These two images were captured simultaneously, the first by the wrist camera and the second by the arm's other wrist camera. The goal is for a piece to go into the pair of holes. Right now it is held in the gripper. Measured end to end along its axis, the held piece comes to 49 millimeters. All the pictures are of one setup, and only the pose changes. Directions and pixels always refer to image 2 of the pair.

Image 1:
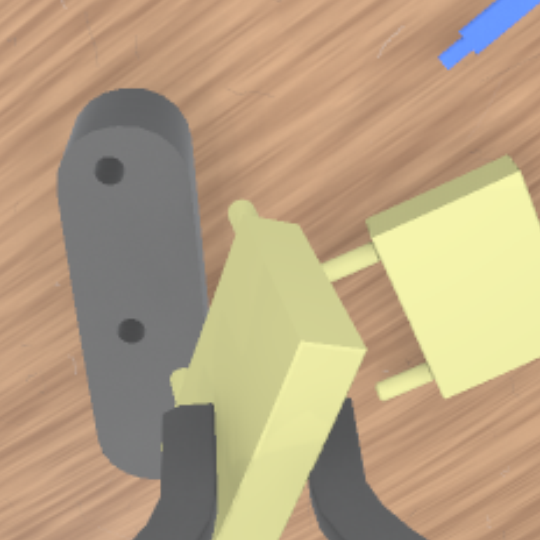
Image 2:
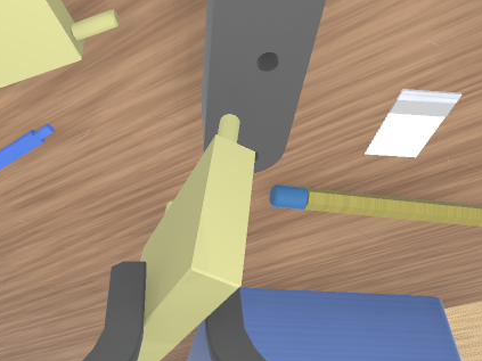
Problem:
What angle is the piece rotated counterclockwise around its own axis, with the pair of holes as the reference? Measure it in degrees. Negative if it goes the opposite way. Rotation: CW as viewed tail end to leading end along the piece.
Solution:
-22
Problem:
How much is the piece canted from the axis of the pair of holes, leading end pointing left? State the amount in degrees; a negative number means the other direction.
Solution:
-9
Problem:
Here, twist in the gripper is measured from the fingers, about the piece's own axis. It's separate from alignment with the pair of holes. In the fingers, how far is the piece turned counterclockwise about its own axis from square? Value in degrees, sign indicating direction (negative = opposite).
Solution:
-22
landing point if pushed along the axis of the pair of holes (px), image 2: [197, 115]
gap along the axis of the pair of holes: 20.2 mm

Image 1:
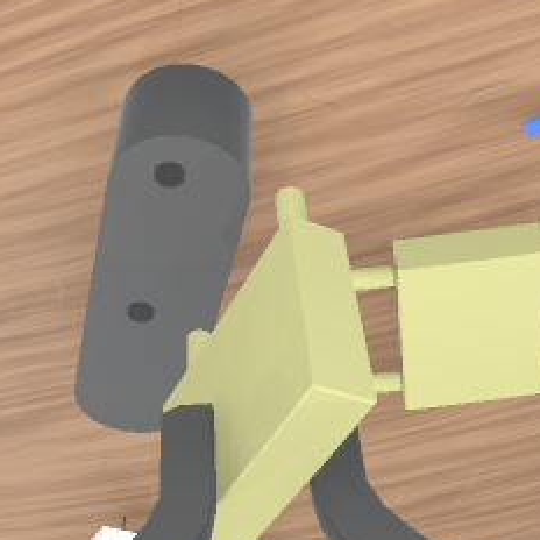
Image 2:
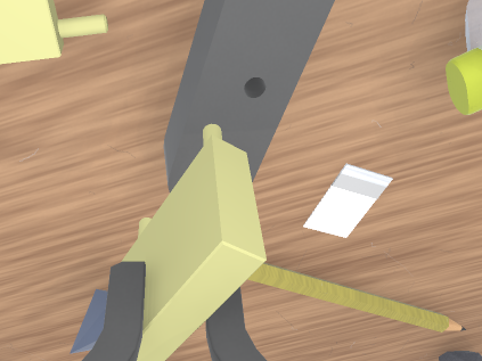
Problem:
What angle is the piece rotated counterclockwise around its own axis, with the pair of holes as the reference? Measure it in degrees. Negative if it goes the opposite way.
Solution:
-14
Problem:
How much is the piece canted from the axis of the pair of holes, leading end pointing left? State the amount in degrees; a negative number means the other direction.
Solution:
-5
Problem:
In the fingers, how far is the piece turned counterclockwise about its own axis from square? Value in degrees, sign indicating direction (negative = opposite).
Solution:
-30
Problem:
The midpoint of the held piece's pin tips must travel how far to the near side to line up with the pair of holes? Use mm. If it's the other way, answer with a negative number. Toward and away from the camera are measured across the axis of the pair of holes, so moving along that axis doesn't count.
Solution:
0.0
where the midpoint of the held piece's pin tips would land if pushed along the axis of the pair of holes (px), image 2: [174, 158]
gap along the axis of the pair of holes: 11.0 mm

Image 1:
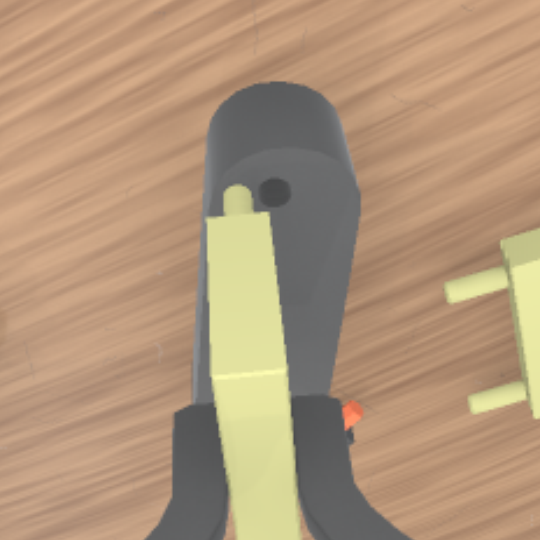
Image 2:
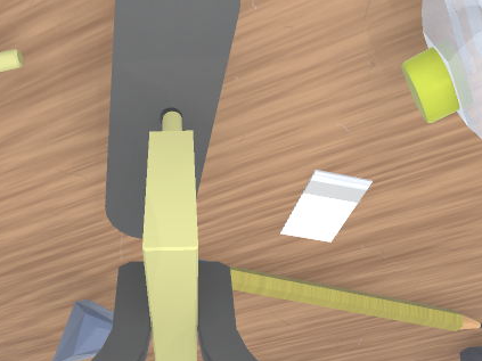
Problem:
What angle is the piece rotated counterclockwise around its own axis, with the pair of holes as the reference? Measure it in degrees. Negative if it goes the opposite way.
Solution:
10
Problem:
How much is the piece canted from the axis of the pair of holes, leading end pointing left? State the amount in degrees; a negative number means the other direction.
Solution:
0
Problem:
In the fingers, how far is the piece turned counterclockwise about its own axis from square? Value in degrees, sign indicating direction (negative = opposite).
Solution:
2
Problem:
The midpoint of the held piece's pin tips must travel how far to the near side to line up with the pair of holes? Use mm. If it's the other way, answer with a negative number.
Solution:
0.1
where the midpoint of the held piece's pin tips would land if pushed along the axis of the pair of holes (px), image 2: [174, 174]
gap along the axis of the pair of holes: 0.1 mm

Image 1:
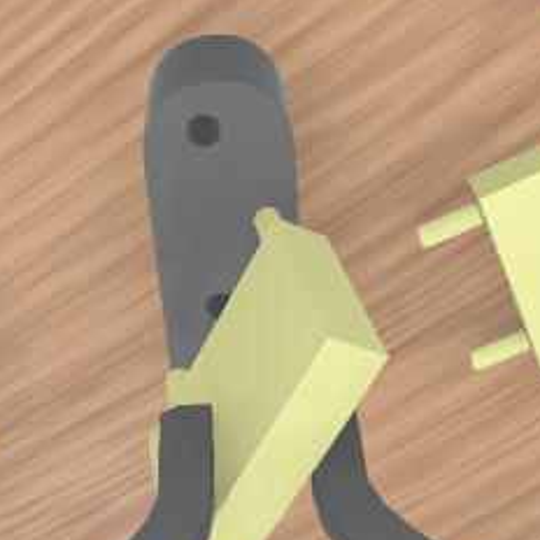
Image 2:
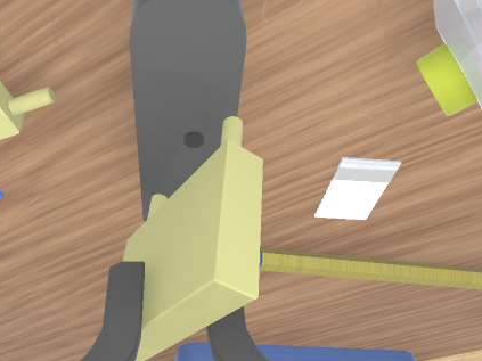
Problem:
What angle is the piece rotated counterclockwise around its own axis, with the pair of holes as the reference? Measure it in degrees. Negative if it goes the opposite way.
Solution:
-31
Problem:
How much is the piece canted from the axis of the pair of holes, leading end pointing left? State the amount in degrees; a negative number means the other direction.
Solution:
-8
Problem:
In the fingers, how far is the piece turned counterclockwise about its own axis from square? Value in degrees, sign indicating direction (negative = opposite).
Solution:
-31
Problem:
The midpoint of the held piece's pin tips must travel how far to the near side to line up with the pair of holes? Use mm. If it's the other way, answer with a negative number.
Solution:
-13.5
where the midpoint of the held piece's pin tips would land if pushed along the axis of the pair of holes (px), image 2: [192, 152]
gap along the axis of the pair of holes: 4.6 mm
